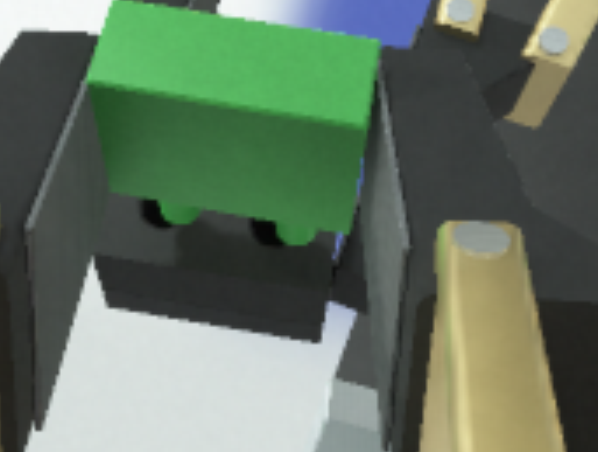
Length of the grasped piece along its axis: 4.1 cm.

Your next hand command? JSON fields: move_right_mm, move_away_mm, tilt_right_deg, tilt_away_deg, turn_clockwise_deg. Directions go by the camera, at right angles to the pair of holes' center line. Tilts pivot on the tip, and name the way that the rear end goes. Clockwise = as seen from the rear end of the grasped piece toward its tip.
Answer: {"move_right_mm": -2.6, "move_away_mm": 2.9, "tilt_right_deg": 0, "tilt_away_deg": -2, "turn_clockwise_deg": -1}
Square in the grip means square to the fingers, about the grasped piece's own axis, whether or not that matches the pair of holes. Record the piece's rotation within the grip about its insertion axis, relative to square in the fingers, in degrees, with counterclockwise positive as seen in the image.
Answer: -8°
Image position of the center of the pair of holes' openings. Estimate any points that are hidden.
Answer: (219,213)
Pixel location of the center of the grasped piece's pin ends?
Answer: (238,217)
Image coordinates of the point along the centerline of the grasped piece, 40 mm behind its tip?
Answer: (234,63)
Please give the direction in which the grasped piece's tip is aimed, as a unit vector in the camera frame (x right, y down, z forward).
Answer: [0.02, 0.57, 0.82]
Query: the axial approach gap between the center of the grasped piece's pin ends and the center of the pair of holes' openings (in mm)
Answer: 5.3 mm
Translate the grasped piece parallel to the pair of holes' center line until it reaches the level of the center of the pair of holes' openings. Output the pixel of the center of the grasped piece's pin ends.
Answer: (238,232)
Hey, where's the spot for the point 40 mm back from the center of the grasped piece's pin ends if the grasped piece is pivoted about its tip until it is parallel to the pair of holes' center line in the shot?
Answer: (236,72)
